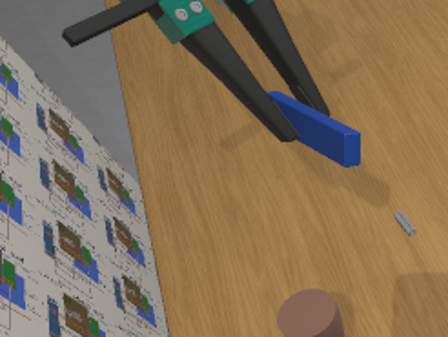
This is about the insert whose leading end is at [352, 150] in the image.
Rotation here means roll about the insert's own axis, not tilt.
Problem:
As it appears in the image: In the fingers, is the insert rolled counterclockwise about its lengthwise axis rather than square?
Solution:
no

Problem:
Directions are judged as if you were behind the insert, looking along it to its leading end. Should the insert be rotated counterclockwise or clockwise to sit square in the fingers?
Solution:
clockwise

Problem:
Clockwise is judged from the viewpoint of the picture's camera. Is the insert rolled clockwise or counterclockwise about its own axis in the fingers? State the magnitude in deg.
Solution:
clockwise, 27°
